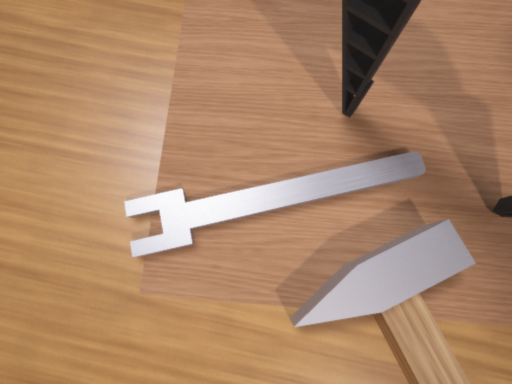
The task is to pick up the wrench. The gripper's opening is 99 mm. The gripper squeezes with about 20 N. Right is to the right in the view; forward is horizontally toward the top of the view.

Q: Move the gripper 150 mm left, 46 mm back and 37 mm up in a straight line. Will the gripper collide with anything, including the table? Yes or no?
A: Yes
